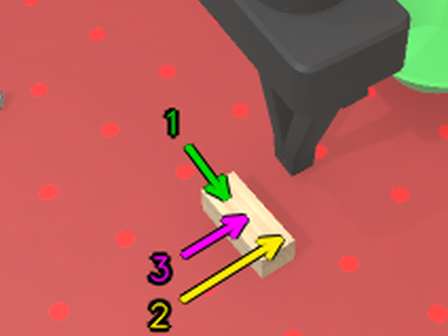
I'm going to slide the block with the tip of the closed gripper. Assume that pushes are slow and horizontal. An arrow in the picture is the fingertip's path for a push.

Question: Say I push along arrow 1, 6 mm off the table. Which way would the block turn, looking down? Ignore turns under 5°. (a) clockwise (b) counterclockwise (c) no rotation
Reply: c

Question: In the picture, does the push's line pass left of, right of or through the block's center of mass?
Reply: Through it

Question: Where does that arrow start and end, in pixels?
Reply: From [188, 147] to [225, 196]
